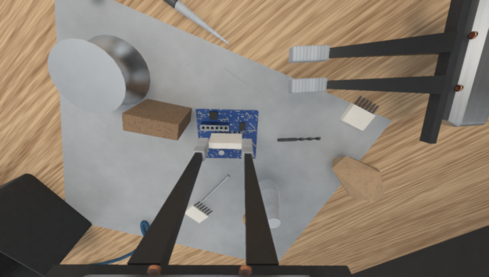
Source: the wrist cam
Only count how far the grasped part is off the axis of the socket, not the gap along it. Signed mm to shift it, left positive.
14.8 mm
